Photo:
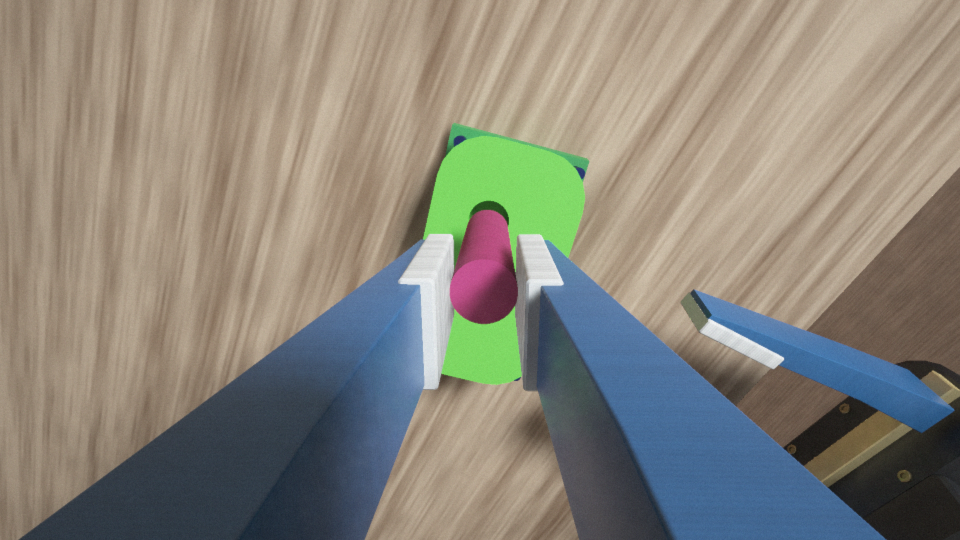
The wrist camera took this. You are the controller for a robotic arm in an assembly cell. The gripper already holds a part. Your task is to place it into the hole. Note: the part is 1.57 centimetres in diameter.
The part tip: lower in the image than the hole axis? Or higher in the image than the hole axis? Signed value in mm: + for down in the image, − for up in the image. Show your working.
Tip at (487, 230), hole at (488, 221)
Gap along the axis ≈ 18.9 mm
Pushed straight in, it lands at (487, 221)
Its miss has a component of 0.3 px down in the image
Scale that way ≈ 2.39 px/mm
Offset = 0.3 / 2.39 = 0.1 mm
=> 0.1
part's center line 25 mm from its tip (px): (486, 246)
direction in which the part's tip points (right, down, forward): [0.02, -0.30, 0.95]
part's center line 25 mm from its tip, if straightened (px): (486, 246)
